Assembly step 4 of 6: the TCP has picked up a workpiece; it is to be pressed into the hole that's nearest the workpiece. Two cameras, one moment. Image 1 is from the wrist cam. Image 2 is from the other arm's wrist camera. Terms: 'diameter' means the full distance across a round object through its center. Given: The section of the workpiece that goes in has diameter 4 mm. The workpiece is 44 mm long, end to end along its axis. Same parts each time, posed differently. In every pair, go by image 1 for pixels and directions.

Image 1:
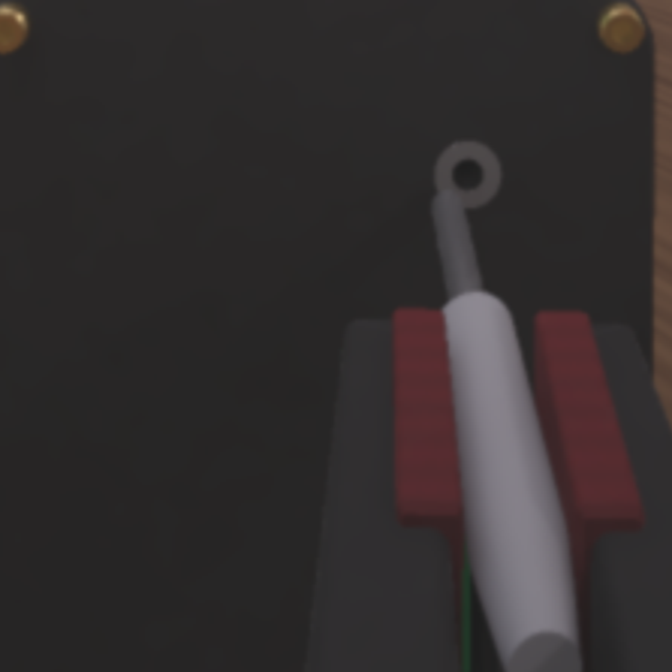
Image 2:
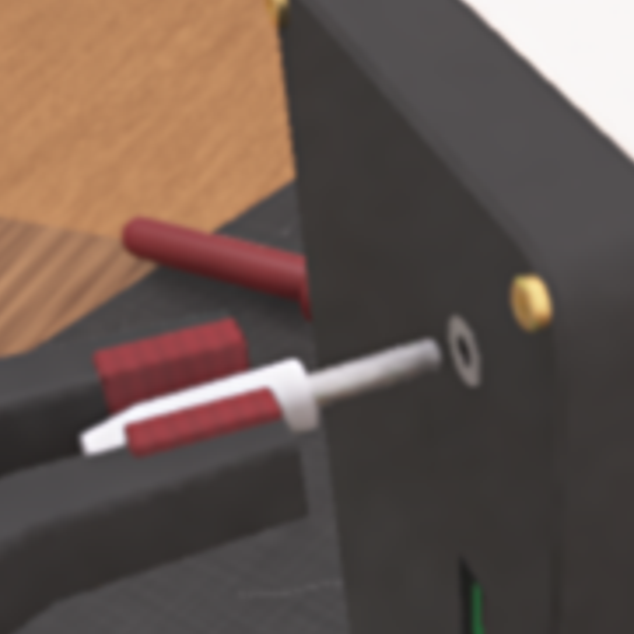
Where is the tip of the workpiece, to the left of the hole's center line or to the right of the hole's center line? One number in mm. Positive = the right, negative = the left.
-3.3
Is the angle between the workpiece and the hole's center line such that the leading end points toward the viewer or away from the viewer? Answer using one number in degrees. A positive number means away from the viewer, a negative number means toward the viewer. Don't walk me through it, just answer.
0
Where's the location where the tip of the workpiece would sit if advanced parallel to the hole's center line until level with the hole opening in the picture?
(444, 187)

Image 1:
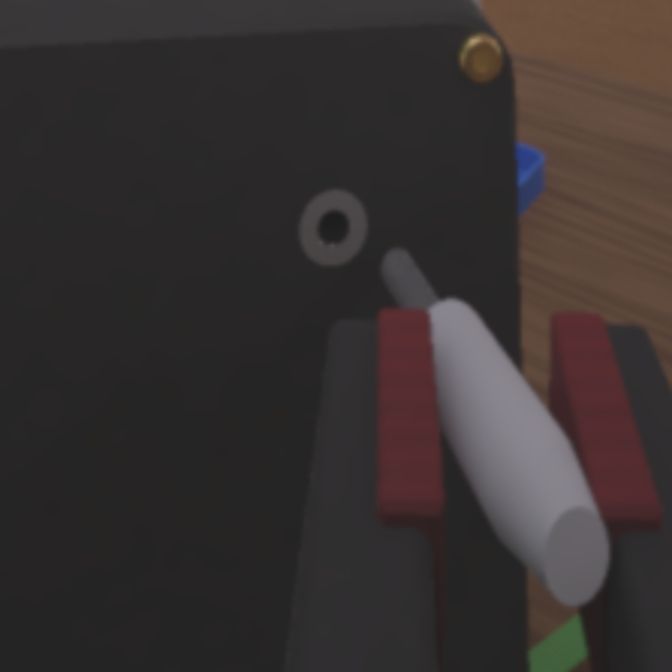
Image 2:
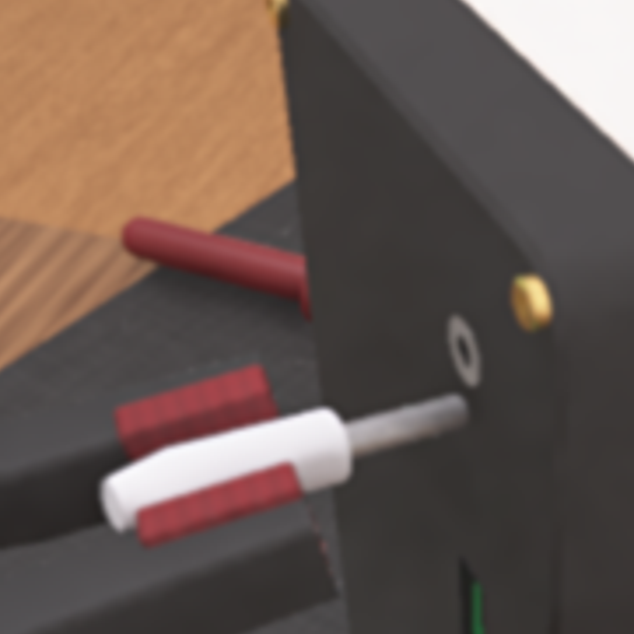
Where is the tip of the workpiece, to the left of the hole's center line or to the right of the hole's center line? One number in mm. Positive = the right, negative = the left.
6.8
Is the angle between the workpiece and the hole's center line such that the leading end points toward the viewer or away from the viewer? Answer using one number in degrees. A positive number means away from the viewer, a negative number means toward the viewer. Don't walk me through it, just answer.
7
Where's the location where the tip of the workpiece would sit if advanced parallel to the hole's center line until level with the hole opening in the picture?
(390, 245)

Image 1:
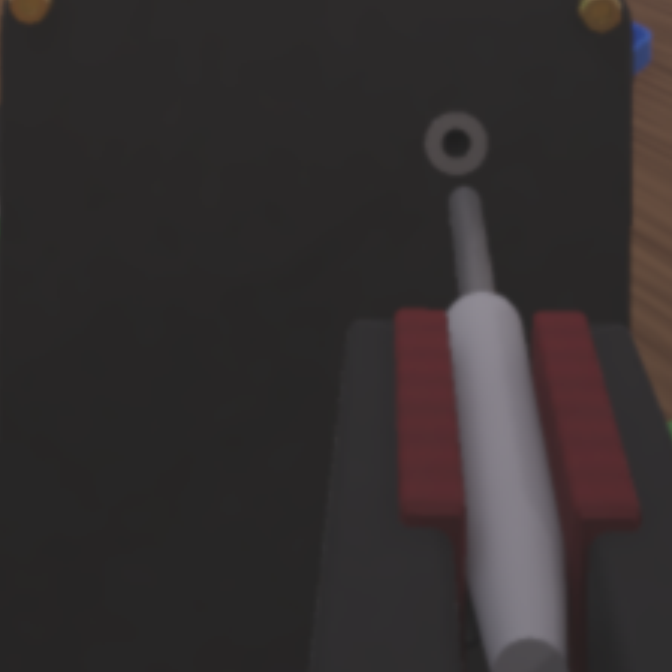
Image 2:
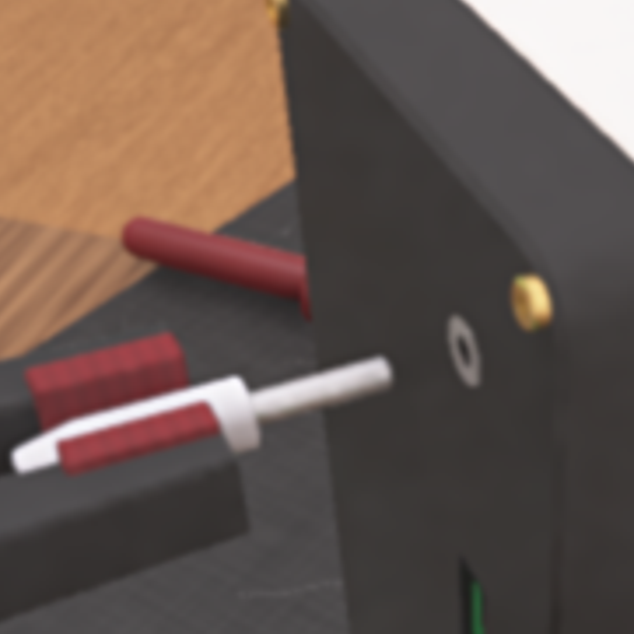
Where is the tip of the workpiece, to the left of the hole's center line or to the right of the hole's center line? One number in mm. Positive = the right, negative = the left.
0.0
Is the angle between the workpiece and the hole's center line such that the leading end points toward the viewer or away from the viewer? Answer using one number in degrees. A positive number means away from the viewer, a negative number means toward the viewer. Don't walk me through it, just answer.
0
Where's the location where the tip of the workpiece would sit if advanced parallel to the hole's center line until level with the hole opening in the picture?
(456, 143)

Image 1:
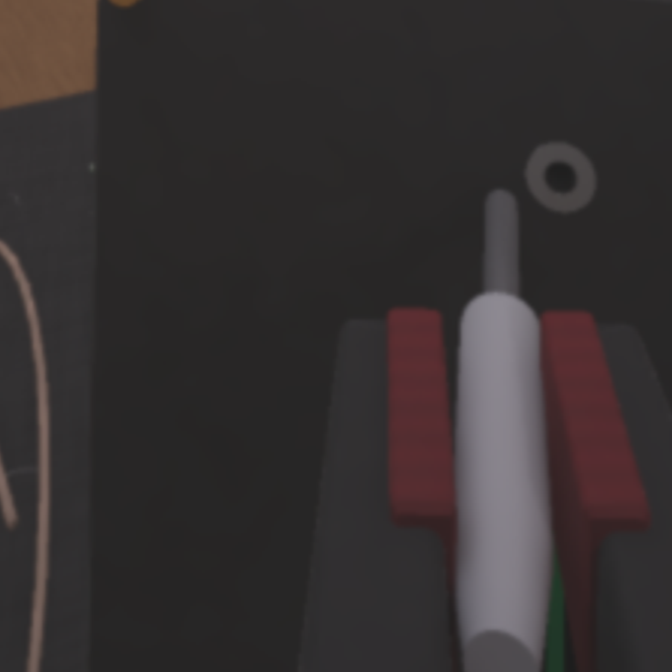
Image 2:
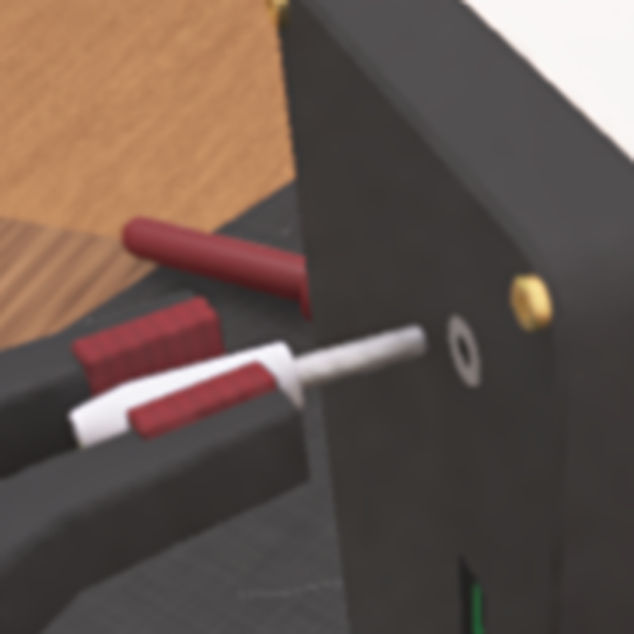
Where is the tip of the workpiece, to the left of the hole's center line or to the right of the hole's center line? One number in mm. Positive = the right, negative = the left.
-7.7
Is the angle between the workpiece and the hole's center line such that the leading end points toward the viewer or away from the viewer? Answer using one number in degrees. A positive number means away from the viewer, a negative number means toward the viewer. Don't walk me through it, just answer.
0
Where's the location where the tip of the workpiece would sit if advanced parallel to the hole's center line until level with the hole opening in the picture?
(501, 188)

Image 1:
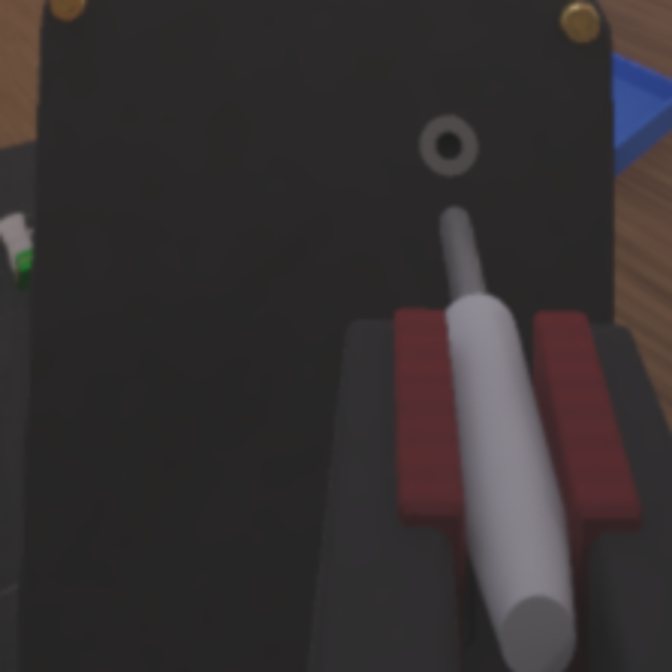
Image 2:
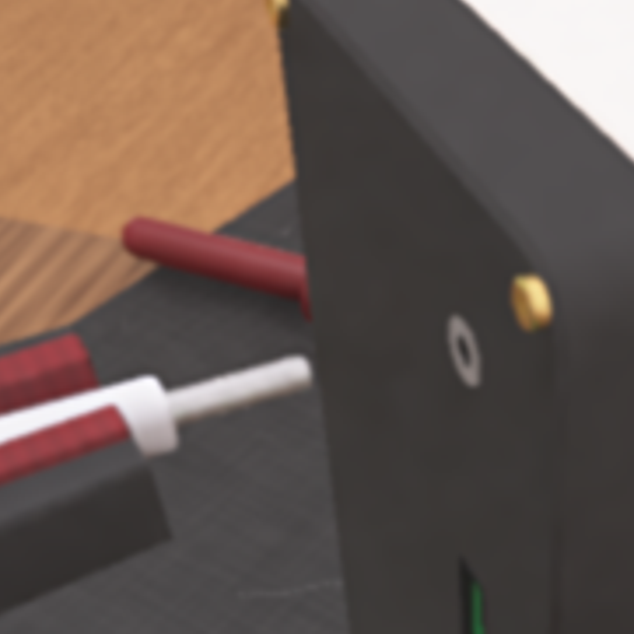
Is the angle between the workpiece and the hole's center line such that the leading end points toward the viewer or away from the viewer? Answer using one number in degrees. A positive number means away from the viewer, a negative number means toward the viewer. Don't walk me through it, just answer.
3
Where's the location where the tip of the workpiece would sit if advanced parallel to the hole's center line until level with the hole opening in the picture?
(448, 123)

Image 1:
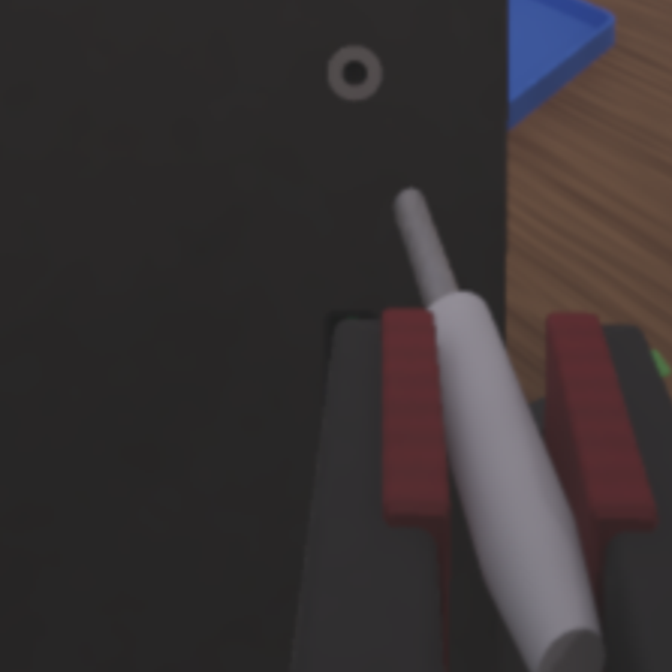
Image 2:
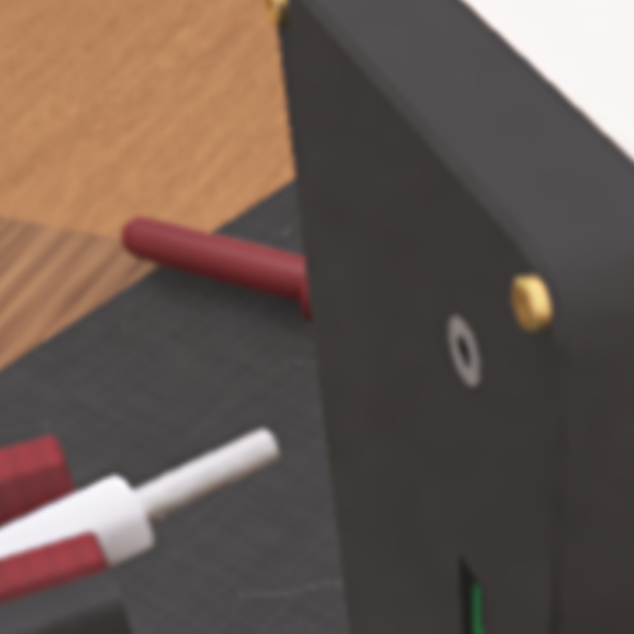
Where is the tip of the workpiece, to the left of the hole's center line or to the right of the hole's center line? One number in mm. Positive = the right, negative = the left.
7.6
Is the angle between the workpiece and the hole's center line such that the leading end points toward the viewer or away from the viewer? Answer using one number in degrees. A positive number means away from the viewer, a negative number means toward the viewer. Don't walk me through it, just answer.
0
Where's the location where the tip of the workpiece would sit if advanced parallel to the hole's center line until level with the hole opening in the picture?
(401, 69)
